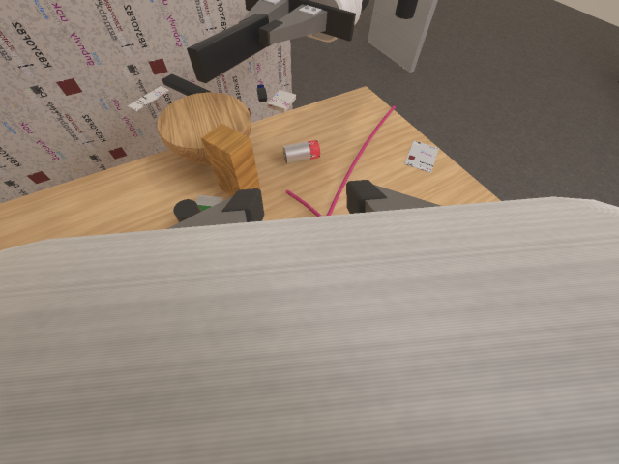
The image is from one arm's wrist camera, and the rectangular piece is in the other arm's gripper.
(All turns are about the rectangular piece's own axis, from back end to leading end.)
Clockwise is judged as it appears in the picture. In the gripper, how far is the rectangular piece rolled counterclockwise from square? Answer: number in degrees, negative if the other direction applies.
+4.6
